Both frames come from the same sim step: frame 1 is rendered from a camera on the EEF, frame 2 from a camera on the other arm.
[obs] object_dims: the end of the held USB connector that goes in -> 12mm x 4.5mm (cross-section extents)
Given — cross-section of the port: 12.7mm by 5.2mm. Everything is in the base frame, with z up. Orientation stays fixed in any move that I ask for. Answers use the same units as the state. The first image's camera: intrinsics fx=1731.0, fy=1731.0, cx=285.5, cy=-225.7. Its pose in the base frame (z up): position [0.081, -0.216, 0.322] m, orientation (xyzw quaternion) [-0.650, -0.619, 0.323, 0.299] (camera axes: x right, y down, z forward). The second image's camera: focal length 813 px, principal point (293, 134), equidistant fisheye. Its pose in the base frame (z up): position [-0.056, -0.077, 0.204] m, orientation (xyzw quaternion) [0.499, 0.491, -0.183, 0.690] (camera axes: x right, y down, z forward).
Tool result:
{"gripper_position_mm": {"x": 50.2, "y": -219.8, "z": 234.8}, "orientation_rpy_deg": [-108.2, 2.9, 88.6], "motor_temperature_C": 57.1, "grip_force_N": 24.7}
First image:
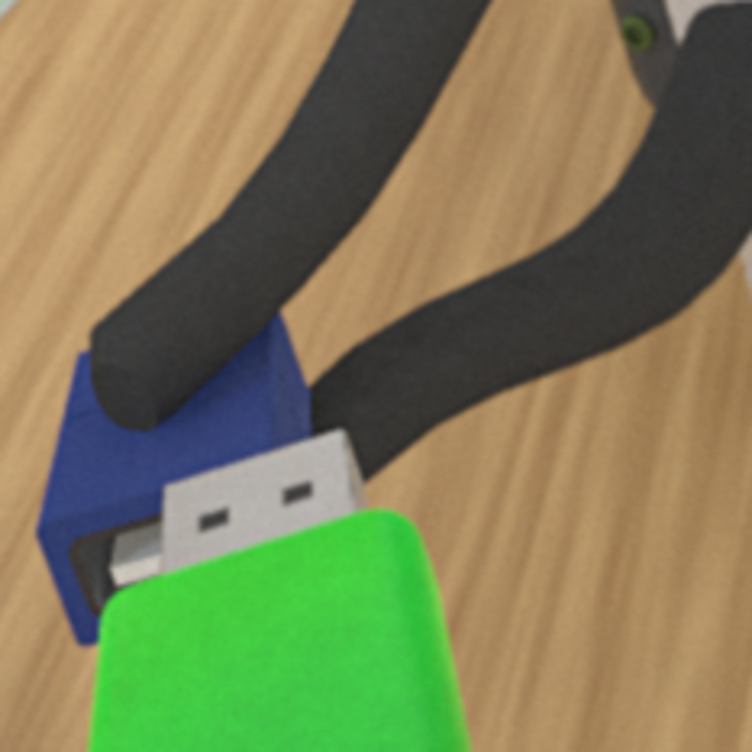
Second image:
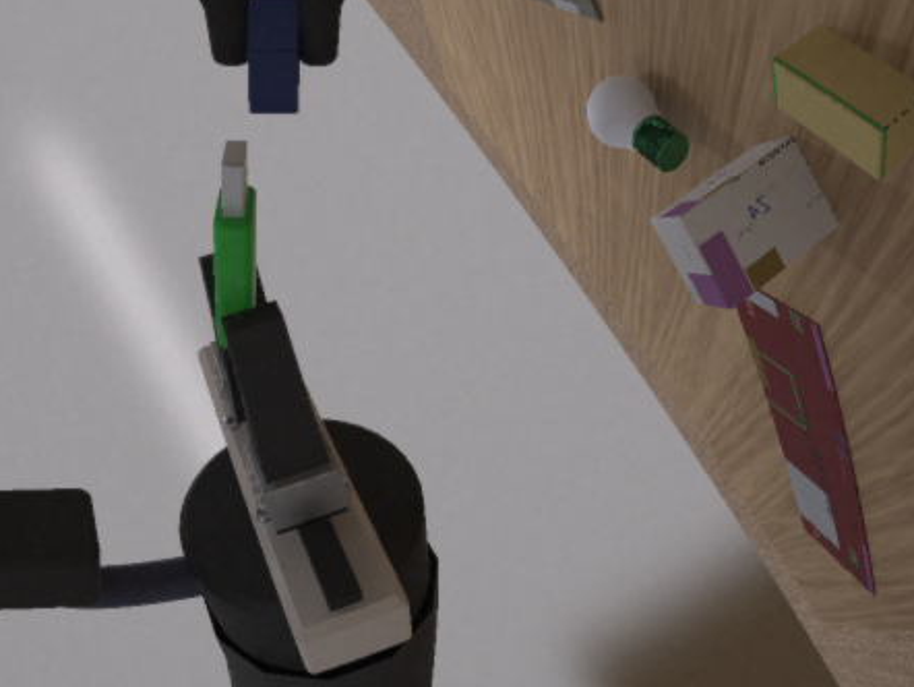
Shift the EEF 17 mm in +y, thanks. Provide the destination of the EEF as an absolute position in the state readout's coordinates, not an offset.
{"x": 50.2, "y": -202.8, "z": 234.8}
